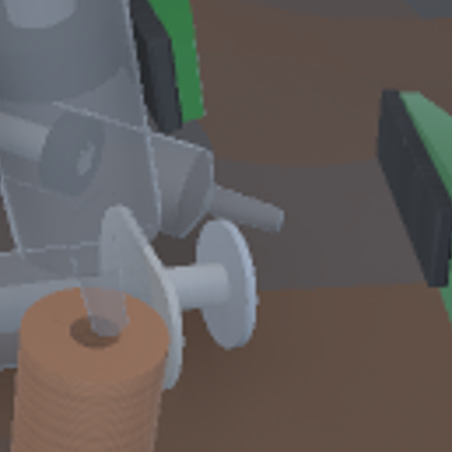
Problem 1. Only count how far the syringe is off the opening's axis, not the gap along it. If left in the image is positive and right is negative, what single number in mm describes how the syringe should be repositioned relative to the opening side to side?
+2 mm
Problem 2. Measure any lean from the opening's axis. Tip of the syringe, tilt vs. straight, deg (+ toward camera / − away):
-10.3°
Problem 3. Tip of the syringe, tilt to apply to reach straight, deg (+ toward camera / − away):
10.3°
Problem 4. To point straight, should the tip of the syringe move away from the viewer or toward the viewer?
toward
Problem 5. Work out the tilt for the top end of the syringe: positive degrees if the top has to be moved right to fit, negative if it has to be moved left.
+13.3°
